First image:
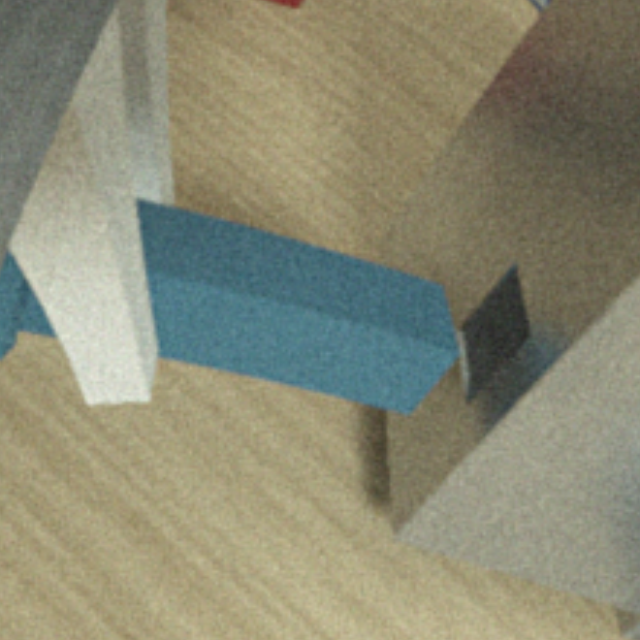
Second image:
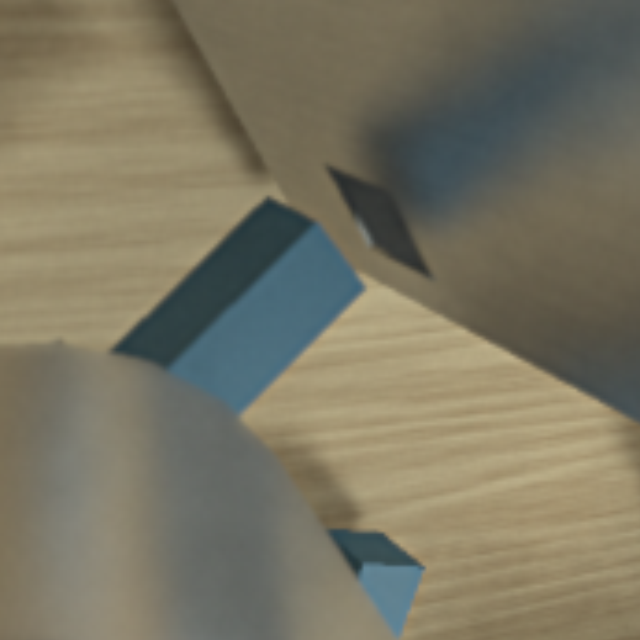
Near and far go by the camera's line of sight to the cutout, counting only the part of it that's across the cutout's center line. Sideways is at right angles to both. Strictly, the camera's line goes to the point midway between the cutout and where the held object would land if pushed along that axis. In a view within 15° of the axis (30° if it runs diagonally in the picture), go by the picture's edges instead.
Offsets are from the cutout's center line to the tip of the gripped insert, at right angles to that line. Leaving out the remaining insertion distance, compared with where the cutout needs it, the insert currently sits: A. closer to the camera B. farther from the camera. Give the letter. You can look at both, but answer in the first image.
B
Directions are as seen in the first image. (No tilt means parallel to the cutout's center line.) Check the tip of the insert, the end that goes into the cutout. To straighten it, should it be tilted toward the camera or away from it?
Toward the camera
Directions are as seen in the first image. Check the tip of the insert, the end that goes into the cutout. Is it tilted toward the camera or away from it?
Away from it
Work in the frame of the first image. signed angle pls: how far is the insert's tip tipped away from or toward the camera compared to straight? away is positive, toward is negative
+5°
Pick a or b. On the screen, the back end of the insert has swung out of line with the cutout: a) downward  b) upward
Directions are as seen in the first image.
a
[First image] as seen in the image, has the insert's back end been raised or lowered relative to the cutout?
it's been lowered.
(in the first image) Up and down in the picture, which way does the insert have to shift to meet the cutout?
Up
